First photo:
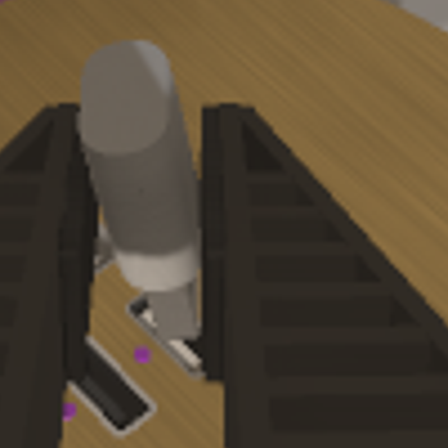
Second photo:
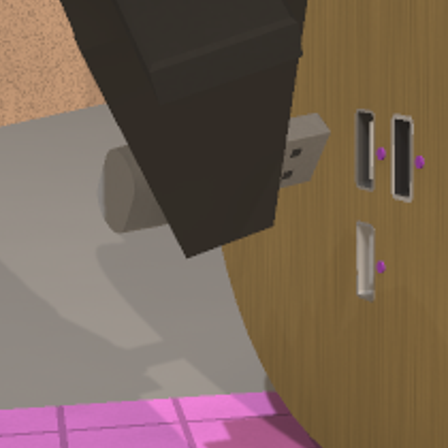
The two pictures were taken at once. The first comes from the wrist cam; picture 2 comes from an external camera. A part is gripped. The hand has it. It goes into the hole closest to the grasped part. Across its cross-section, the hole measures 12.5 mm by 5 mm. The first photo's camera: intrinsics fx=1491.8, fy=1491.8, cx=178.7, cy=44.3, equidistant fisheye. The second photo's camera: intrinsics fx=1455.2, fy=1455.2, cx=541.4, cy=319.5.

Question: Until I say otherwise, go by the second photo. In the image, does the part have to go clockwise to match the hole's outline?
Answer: No.
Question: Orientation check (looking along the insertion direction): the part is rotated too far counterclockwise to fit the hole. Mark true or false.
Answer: False
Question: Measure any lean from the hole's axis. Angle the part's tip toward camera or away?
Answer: toward
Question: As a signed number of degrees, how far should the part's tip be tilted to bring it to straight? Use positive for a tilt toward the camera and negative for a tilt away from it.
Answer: +4°
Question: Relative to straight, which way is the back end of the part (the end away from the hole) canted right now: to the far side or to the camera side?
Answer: Camera side
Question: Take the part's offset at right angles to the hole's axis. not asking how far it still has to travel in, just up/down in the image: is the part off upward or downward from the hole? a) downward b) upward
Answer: b
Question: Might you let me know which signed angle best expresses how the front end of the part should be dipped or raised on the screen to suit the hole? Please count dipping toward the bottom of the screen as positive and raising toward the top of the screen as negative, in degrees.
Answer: +8°
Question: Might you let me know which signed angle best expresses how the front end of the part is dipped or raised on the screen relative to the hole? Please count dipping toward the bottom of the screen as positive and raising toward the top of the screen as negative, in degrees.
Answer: -8°
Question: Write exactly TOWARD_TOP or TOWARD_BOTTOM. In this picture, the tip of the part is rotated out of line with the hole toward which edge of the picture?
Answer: TOWARD_TOP
